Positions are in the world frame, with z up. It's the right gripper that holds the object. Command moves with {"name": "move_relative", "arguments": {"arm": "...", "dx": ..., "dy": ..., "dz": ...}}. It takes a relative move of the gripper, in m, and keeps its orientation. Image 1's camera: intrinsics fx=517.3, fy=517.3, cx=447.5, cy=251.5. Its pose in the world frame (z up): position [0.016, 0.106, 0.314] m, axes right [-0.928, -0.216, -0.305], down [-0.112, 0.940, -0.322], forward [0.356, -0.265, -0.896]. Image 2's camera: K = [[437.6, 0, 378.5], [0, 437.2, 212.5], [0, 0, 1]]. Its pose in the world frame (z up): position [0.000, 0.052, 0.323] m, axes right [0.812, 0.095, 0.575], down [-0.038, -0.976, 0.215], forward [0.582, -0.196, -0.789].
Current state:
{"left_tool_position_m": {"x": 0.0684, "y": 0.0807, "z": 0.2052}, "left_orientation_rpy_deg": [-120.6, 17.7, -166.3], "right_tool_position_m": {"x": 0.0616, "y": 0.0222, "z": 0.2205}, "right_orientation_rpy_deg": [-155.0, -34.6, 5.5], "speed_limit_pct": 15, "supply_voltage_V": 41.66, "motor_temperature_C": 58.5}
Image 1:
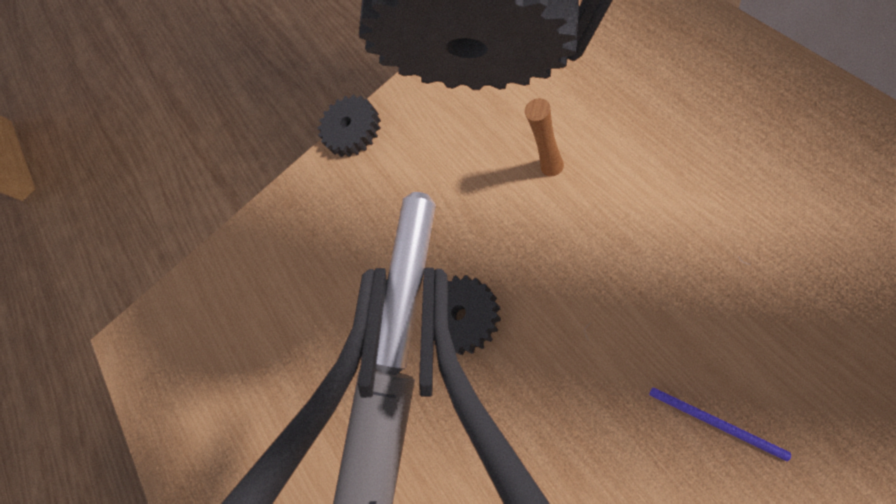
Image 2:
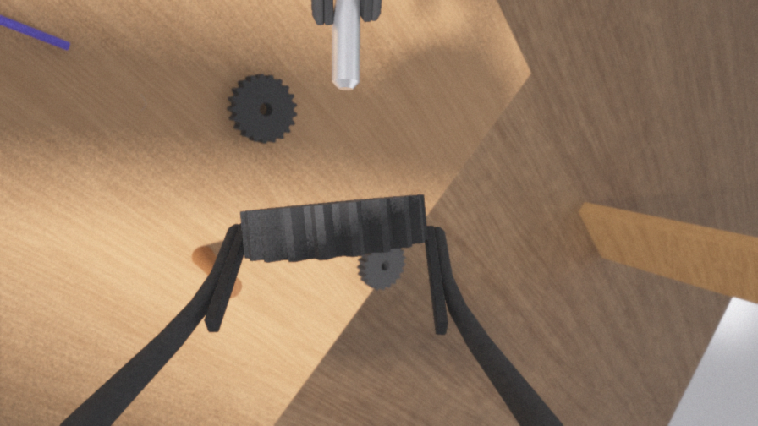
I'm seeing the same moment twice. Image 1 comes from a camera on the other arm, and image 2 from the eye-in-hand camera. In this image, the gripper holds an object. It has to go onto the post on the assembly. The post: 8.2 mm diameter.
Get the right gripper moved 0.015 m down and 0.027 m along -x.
{"name": "move_relative", "arguments": {"arm": "right", "dx": -0.0270, "dy": 0.0000, "dz": -0.0150}}
